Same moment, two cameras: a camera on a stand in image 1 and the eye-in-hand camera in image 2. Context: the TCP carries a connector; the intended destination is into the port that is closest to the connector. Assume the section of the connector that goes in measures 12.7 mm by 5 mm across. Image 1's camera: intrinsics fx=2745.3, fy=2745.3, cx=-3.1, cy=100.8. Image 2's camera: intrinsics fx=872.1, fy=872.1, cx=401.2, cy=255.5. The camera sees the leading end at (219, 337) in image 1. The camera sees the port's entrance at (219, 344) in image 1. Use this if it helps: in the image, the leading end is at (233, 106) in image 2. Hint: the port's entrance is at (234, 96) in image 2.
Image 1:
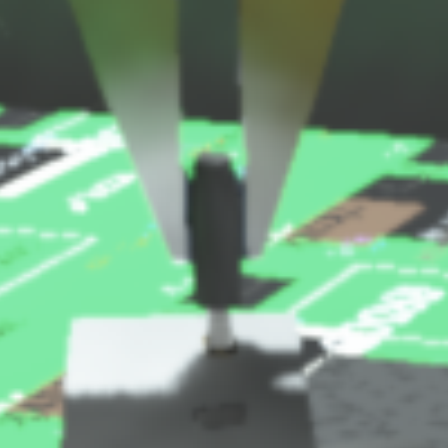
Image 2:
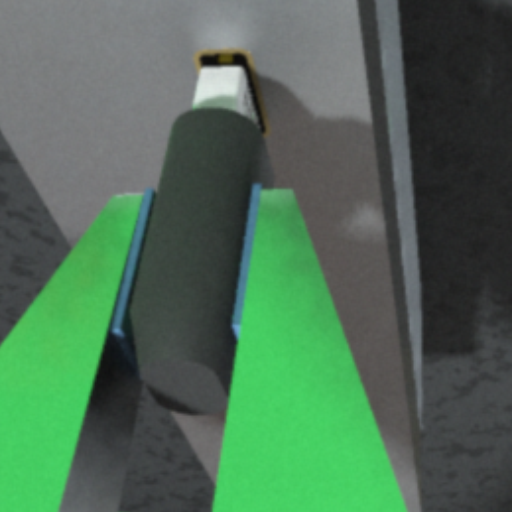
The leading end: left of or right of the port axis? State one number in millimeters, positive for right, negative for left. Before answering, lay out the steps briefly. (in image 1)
Leading end at (219, 337), port at (219, 344)
Gap along the axis ≈ 1.5 mm
Pushed straight in, it lands at (219, 344)
Its miss has a component of 0.0 px right
Scale that way ≈ 4.9 px/mm
Offset = 0.0 / 4.9 = 0.0 mm
So: 0.0
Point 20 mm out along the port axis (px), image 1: (216, 250)
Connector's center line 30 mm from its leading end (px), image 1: (214, 196)
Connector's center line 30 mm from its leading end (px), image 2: (197, 315)
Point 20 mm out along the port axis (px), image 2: (212, 224)
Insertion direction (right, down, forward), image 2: [0.00, -0.80, 0.60]
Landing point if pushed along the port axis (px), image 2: (234, 98)
